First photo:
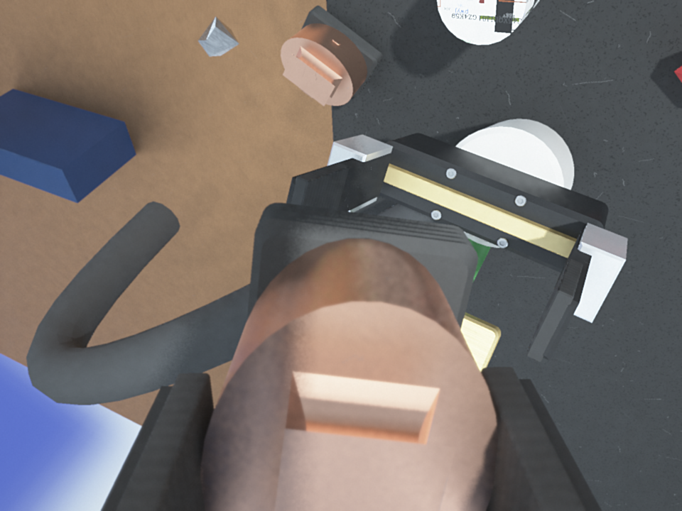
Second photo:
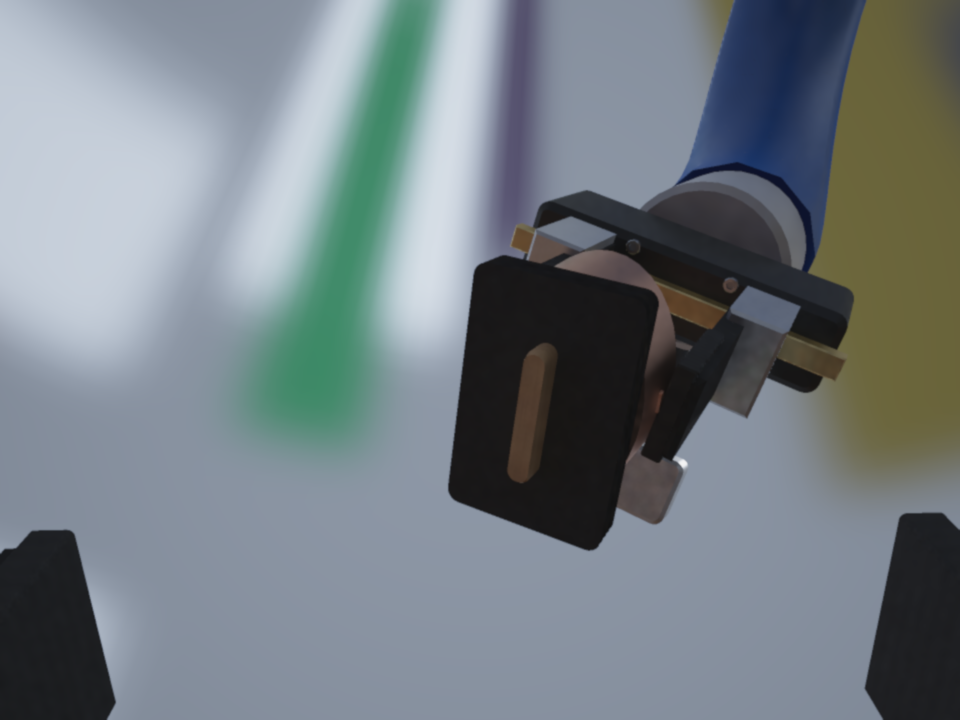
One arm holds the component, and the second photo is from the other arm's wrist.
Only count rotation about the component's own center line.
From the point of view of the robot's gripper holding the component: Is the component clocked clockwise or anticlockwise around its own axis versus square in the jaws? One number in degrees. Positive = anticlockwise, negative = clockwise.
-9

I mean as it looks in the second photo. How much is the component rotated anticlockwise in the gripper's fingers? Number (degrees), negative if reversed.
9
